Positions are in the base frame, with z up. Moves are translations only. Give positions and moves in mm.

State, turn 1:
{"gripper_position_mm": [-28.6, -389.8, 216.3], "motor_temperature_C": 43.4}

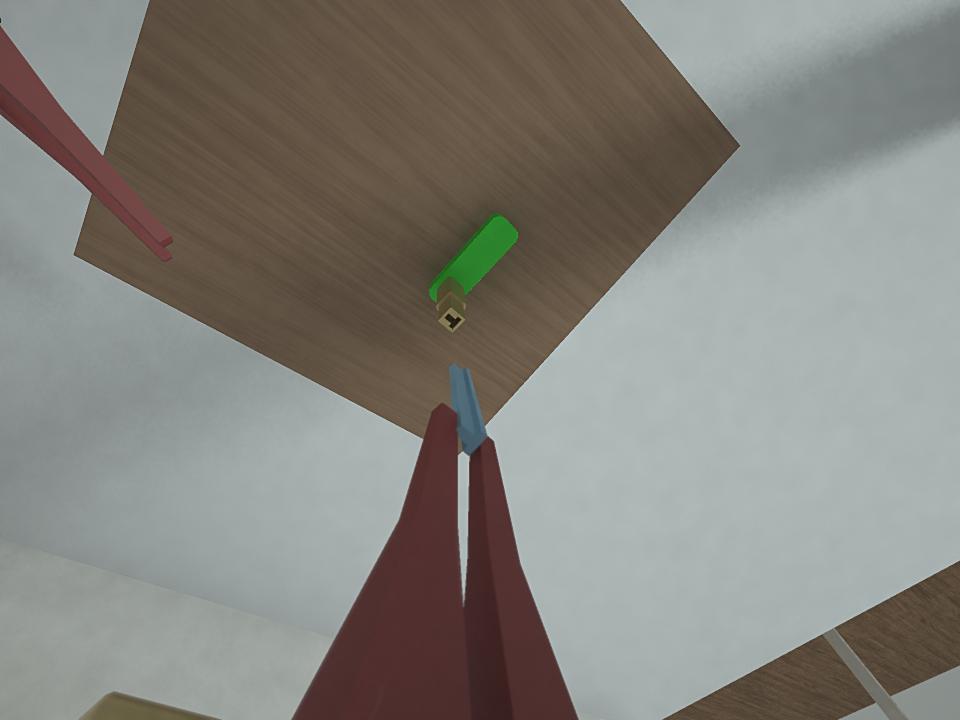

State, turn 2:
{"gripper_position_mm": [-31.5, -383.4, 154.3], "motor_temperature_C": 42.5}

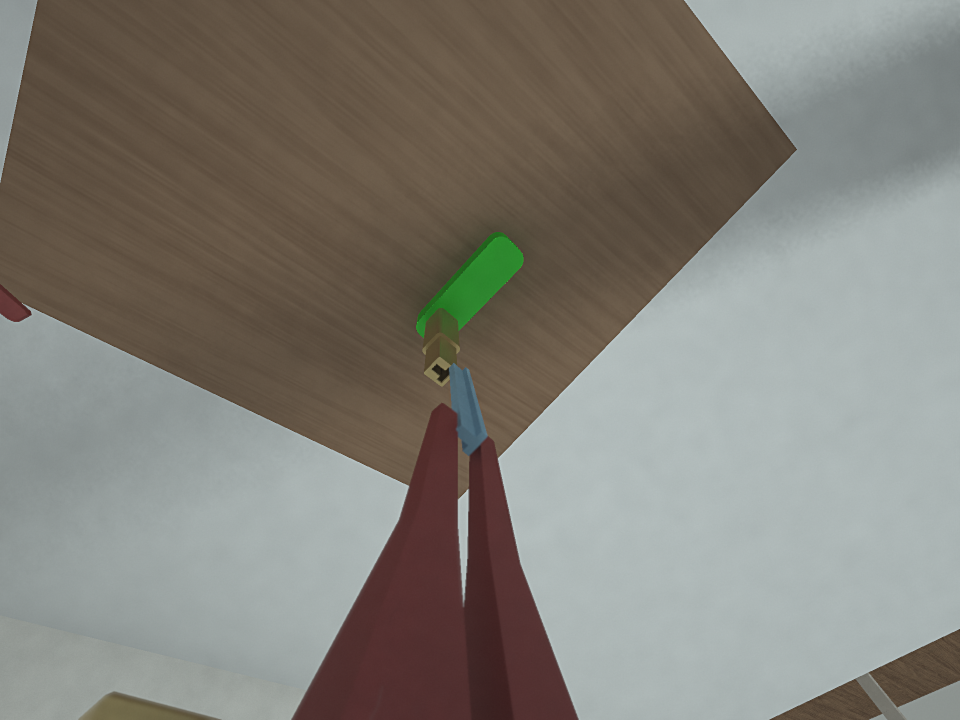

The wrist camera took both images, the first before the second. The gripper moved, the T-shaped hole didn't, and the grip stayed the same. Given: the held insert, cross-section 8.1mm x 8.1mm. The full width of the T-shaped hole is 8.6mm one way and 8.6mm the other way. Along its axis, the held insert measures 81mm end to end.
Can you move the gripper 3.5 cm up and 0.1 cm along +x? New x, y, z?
[-30.5, -383.4, 189.3]
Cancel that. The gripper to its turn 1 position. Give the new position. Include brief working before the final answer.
Now at [-31.5, -383.4, 154.3]
Move by [2.9, -6.4, 62.0]
x: -31.5 + 2.9 = -28.6
y: -383.4 - 6.4 = -389.8
z: 154.3 + 62.0 = 216.3
Final answer: [-28.6, -389.8, 216.3]
